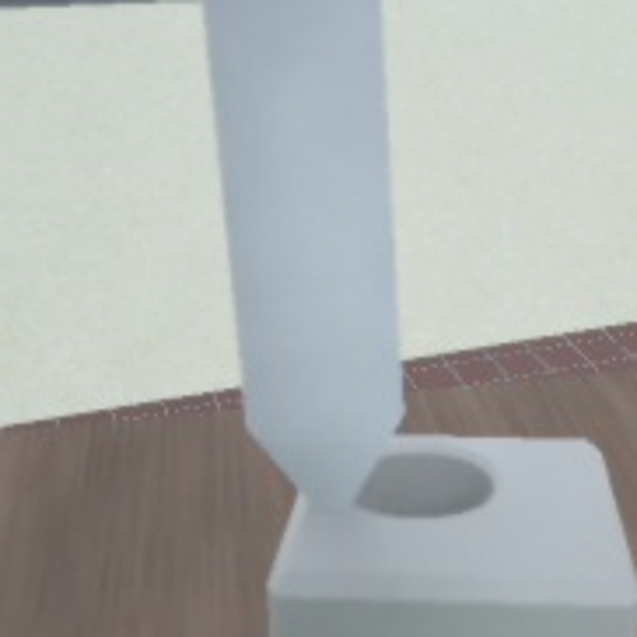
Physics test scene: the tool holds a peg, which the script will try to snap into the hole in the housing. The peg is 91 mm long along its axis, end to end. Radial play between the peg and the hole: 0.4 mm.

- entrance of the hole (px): [419, 477]
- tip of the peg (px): [332, 502]
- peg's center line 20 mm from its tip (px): [317, 315]
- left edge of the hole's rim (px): [343, 478]
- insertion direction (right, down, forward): [-0.02, 0.93, 0.37]
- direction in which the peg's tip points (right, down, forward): [0.03, 0.95, 0.30]
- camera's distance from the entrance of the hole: 11.2 cm
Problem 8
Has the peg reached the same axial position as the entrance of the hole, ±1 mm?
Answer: yes
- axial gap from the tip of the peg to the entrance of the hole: 0 mm
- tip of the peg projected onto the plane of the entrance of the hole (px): [332, 505]
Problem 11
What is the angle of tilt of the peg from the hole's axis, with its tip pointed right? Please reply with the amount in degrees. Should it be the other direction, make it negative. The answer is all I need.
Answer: 3
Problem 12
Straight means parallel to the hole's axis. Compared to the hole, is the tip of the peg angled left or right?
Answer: Right.
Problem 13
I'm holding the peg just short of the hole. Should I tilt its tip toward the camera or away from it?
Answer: Away from the camera.
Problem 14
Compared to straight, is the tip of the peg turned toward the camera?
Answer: Yes
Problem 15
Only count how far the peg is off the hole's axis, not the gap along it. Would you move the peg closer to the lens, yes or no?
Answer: No
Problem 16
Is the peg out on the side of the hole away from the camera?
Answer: No
